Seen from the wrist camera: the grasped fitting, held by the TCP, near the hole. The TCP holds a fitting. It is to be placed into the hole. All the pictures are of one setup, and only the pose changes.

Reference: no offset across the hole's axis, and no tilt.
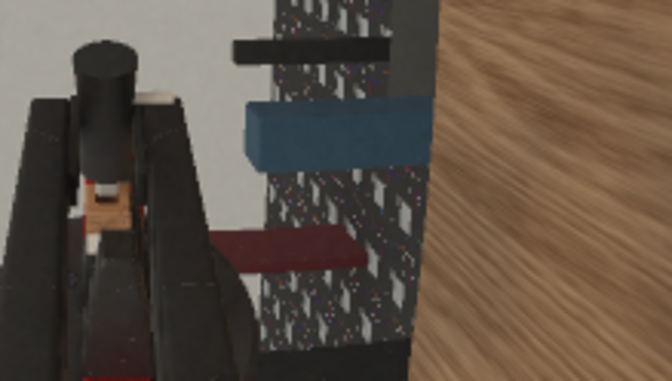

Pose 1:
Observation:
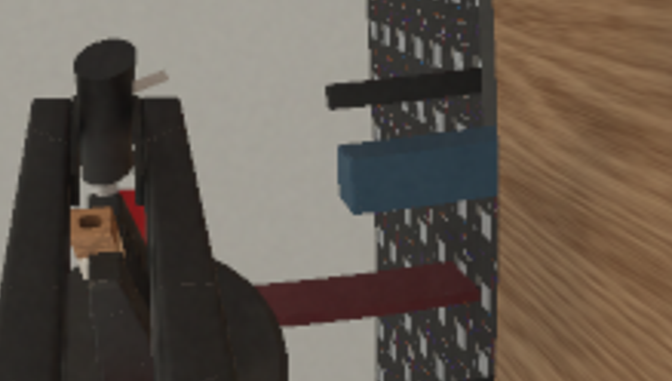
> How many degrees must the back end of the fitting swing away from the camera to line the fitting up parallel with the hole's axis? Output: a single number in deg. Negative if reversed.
5
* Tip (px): (107, 190)
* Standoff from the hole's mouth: 11.7 mm

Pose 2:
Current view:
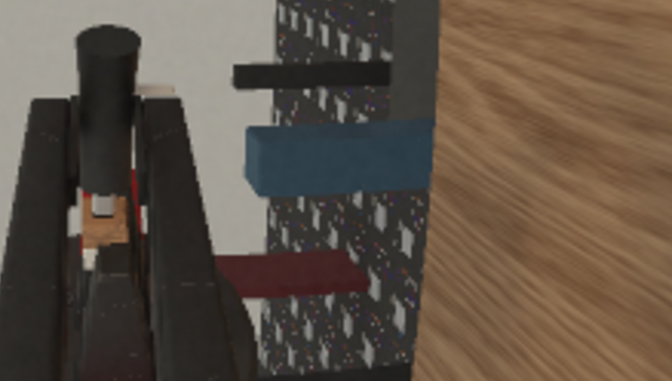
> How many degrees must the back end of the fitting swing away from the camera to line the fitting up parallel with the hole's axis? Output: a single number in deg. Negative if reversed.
-8
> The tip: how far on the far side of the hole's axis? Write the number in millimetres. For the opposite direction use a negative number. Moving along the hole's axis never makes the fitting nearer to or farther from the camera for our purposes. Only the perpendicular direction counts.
-1.7
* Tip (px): (103, 210)
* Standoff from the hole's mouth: 4.5 mm

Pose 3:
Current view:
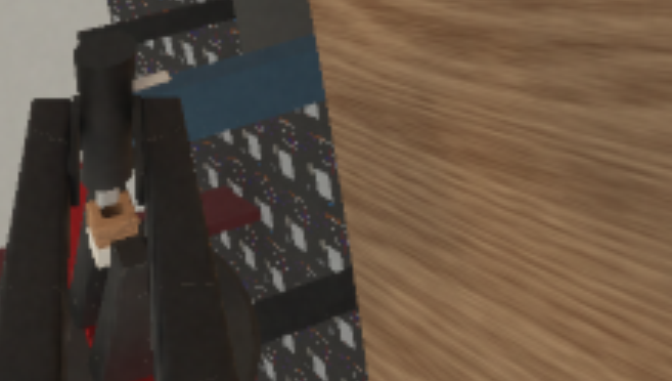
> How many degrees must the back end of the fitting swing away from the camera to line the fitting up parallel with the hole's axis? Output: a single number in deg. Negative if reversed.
-5
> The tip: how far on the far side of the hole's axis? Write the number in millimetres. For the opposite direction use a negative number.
-1.3
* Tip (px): (107, 200)
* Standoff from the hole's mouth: 7.8 mm

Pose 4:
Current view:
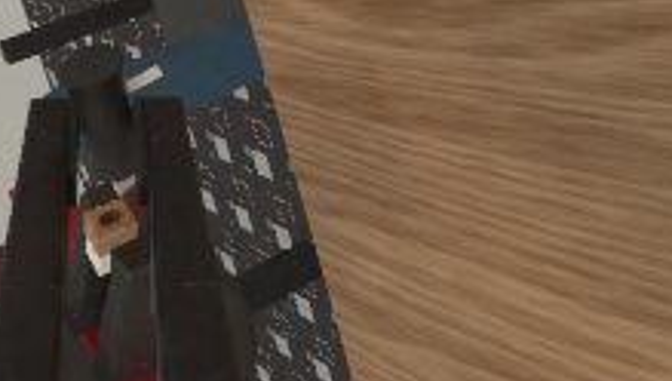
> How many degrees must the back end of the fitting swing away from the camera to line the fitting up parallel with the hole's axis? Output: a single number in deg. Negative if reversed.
3
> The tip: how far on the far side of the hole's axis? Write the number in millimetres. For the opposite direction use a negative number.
2.3
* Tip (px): (124, 184)
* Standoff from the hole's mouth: 11.7 mm

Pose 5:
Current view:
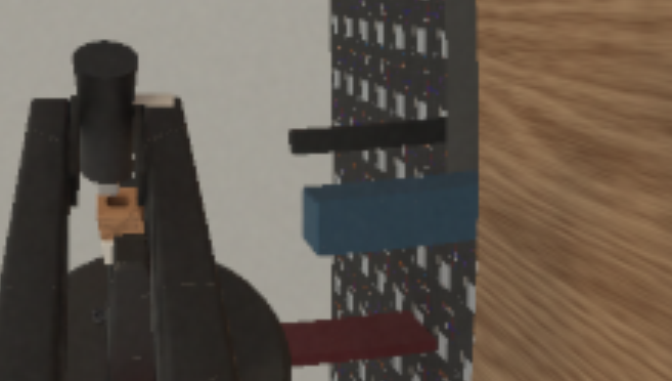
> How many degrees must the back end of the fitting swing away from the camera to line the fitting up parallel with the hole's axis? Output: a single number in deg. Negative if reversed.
7
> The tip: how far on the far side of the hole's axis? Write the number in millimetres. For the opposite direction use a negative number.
-2.2
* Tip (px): (107, 190)
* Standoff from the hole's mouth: 8.5 mm

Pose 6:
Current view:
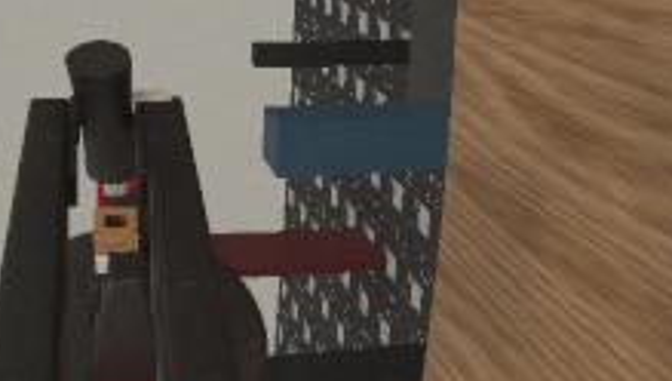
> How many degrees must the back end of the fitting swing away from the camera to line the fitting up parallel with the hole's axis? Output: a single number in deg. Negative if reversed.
0
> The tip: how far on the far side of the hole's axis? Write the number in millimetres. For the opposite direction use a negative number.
3.5
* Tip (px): (116, 190)
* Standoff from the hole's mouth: 7.6 mm

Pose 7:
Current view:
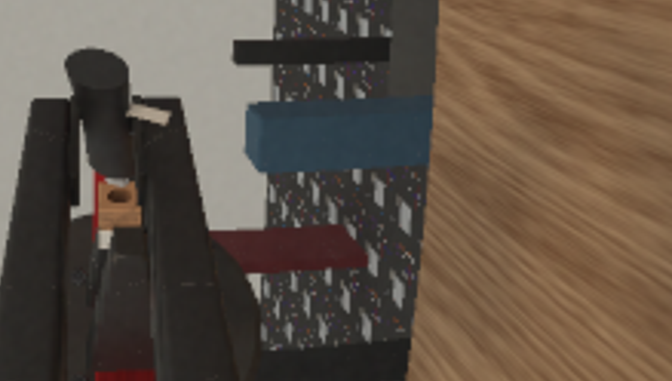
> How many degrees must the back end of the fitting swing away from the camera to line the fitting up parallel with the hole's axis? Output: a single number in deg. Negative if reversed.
5
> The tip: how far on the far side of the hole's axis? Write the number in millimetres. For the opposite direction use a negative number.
-2.1
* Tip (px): (117, 180)
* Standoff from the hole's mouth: 12.1 mm
